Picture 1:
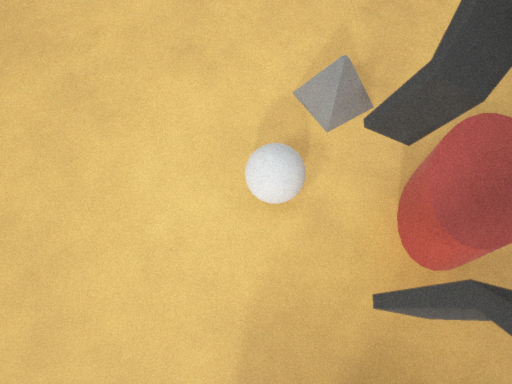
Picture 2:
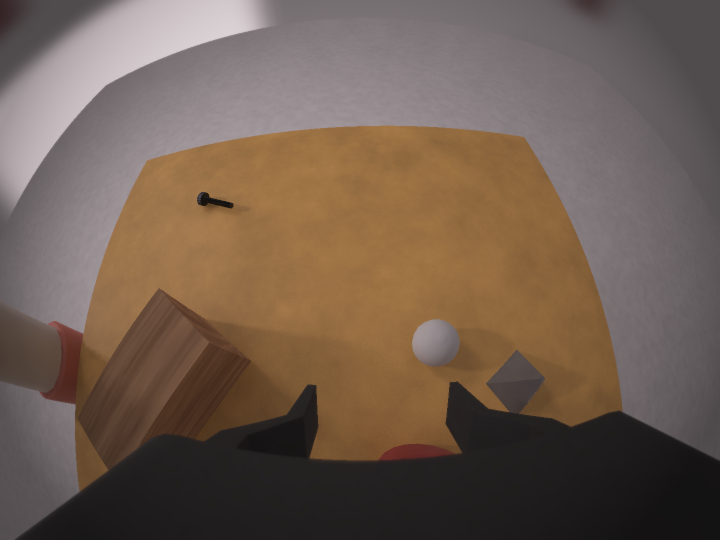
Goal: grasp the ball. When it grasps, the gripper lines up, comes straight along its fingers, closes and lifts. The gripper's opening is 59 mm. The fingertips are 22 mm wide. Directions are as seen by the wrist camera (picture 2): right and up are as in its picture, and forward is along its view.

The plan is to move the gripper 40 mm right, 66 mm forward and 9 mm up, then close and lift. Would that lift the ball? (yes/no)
yes

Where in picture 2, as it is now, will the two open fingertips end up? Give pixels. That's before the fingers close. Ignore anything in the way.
[391, 348] and [474, 344]

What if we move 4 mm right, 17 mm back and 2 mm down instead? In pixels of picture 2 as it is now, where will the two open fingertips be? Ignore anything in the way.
[320, 430] and [466, 424]

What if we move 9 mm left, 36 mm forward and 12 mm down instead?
[310, 396] and [412, 396]

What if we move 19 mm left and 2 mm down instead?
[277, 407] and [407, 410]

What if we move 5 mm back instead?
[315, 412] and [451, 408]

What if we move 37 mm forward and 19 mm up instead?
[325, 345] and [431, 344]

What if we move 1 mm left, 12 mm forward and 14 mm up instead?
[316, 369] and [439, 367]

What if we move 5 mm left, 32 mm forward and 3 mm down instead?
[317, 384] and [423, 384]
